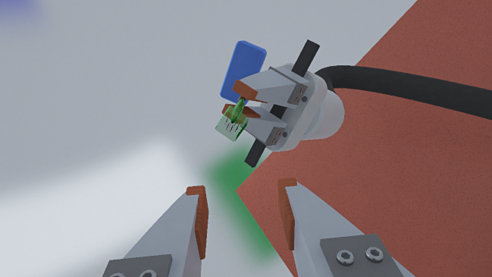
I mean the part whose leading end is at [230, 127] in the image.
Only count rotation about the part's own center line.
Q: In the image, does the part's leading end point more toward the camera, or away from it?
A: Toward

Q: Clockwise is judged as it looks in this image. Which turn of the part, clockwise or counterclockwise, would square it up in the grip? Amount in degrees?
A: Counterclockwise, 9°
